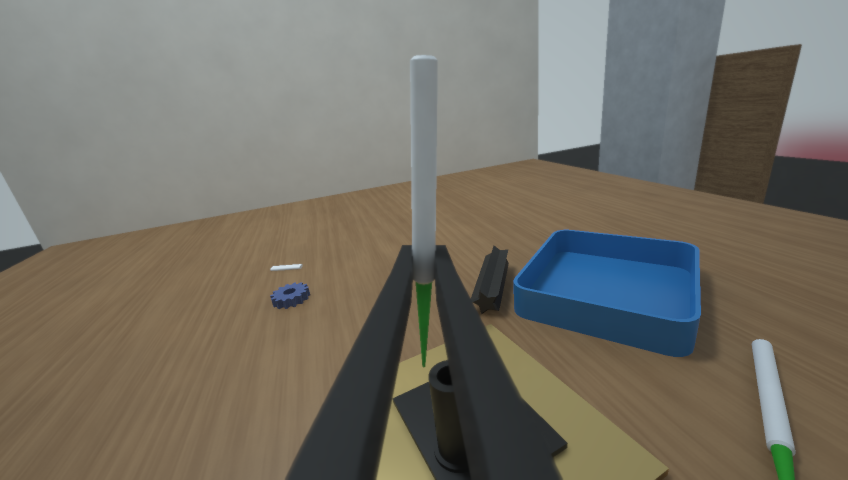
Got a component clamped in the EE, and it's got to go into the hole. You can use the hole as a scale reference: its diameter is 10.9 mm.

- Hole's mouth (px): (450, 375)
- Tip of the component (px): (423, 366)
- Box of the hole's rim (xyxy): [436, 365, 464, 385]
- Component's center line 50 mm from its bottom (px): (423, 250)
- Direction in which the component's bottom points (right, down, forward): [0.00, 0.94, 0.33]
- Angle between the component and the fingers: 90°
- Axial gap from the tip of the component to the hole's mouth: 3.2 mm
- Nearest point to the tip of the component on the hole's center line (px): (449, 368)
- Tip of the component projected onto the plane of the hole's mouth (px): (424, 372)
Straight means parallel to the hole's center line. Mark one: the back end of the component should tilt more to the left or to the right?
left
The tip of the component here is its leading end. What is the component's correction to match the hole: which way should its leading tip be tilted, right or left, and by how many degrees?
Right, 7 degrees
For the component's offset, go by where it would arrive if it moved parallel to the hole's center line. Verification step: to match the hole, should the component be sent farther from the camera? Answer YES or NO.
NO
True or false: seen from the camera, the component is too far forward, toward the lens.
False
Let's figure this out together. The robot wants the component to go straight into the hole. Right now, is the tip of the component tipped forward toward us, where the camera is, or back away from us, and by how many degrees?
Forward toward us, 2 degrees.
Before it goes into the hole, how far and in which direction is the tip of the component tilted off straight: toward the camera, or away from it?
2° toward the camera
